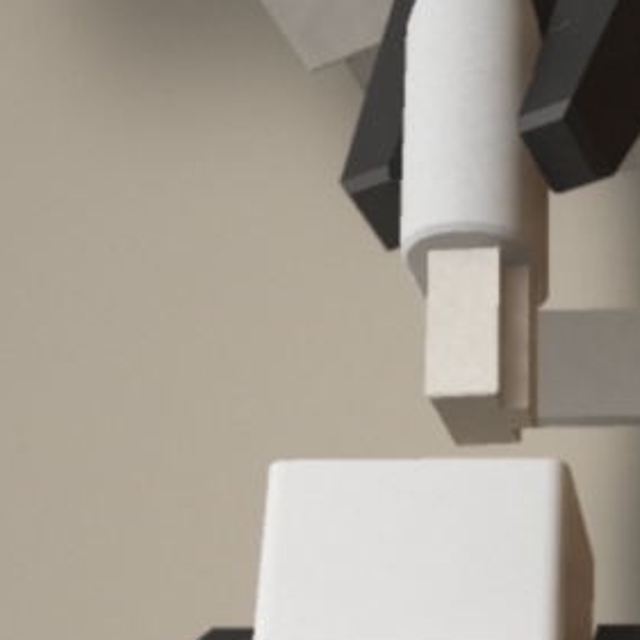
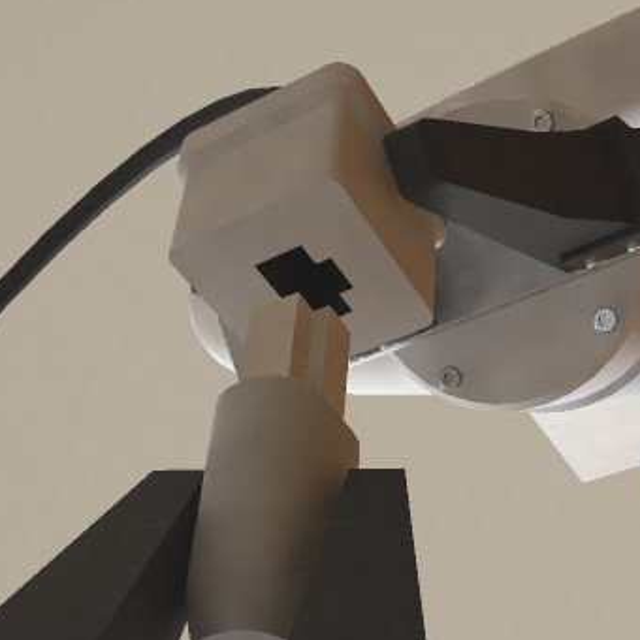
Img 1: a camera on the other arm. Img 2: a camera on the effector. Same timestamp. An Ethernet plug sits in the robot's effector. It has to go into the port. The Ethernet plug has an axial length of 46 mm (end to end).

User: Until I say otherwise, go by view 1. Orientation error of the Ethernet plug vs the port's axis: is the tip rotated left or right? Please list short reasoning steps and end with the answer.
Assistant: Tip at [474, 421]
30 mm back along its center line: [479, 143]
If it were straight, that would be at [488, 150]
The difference has a component of 9.4 px left
At about 10.16 px/mm, that's 9.4 / 10.16 = 0.9 mm
Its tail end leans asin(0.9 / 30) = 2° that way, so its tip points right
Answer: right
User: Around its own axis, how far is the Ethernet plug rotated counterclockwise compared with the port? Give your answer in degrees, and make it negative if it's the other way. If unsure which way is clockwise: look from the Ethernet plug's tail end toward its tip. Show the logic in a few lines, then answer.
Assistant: Across its tip, its midline runs from [428, 423] to [521, 418]
Matched to the port, that would run from [428, 422] to [521, 419]
So it's rolled about 2° clockwise
Answer: -2
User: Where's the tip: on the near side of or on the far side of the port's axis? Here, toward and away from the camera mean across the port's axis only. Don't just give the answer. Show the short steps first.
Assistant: View 1: tip at [474, 421], port at [445, 519]
View 2: tip at [301, 331], port at [304, 289]
Let g be the gap along the axis, d the offset away from view 1's camera, and s the offset to the right in view 1
s ≈ 2.2 mm
In view 1 it looks 9.4 mm out along the axis: 0.93 g - 0.38 d = 9.4
In view 2 it looks 0.2 mm across the axis (right is positive): -0.77 d + 0.63 s = 0.2
Solving: g = 10.7 mm, d = 1.5 mm
Answer: far side
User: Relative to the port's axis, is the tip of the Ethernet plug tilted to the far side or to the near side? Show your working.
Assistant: Tip at [474, 421]
30 mm back along its center line: [479, 143]
If it were straight, that would be at [488, 150]
The difference has a component of 5.6 px to the near side
At about 6.21 px/mm, that's 5.6 / 6.21 = 0.9 mm
Its tail end leans asin(0.9 / 30) = 2° that way, so its tip points to the far side
Answer: far side
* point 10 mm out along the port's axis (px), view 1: [451, 419]
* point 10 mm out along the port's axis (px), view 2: [297, 343]
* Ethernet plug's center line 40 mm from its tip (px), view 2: [267, 614]
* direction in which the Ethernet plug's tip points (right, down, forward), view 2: [0.00, -0.82, 0.57]
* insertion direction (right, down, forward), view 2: [-0.01, -0.80, 0.60]
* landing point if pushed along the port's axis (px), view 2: [308, 273]
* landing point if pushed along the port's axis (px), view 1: [469, 526]
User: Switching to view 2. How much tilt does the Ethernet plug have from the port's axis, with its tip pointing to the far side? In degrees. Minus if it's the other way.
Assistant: -2
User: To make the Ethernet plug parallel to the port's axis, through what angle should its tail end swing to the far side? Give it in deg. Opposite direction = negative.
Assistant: -2
